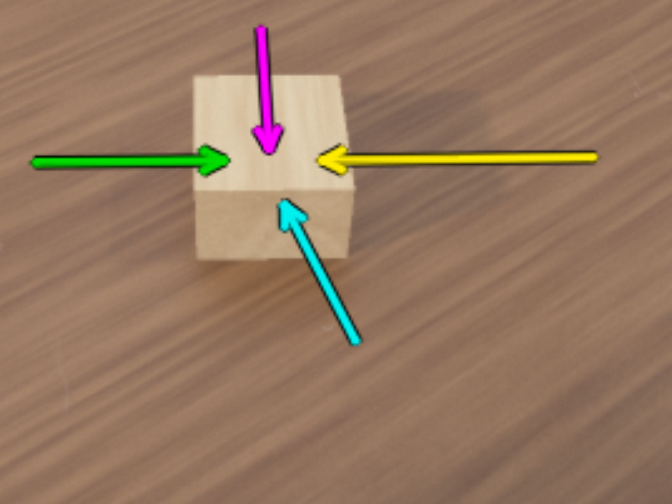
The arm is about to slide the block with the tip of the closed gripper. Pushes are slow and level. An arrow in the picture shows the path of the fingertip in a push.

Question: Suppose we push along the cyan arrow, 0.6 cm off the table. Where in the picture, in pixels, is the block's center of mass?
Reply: (269, 165)

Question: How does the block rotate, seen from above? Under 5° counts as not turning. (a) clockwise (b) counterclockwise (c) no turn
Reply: c
